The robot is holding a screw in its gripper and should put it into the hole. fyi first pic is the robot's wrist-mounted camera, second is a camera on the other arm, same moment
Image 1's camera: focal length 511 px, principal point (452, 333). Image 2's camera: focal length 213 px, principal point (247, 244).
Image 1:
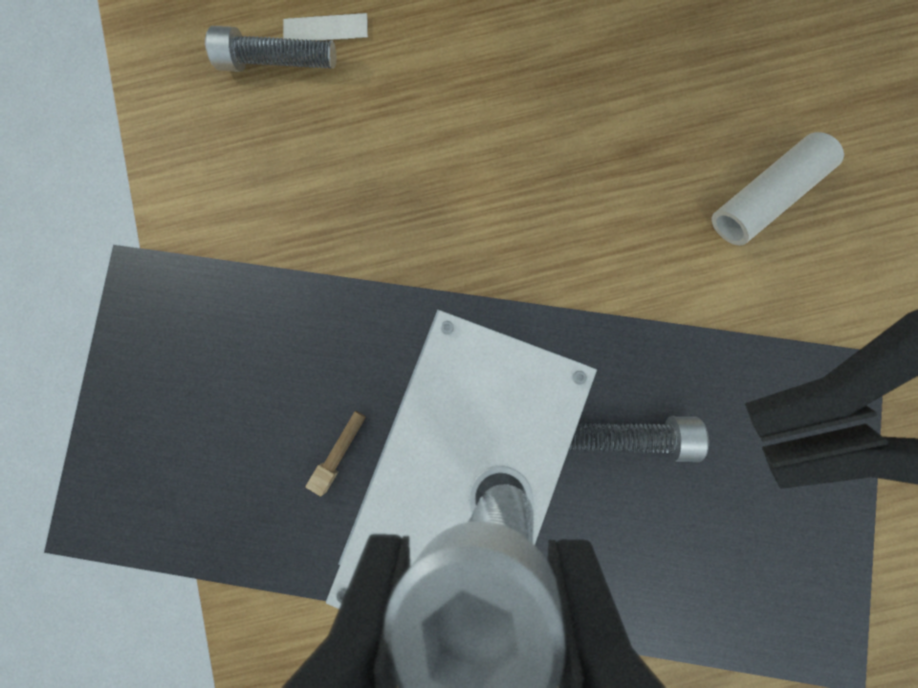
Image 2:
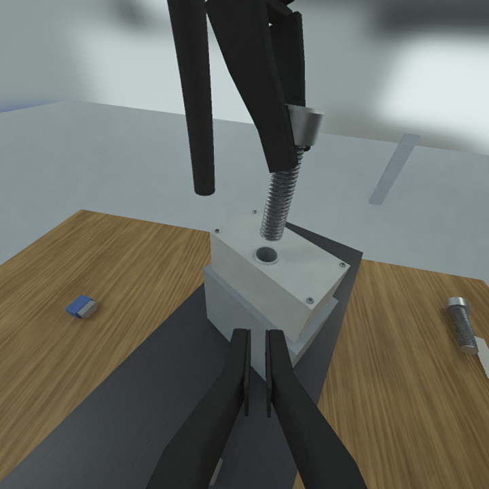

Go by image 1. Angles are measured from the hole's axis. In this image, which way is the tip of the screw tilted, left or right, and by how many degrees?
Right, 7 degrees
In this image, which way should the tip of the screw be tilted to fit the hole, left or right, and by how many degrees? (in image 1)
Left, 7 degrees
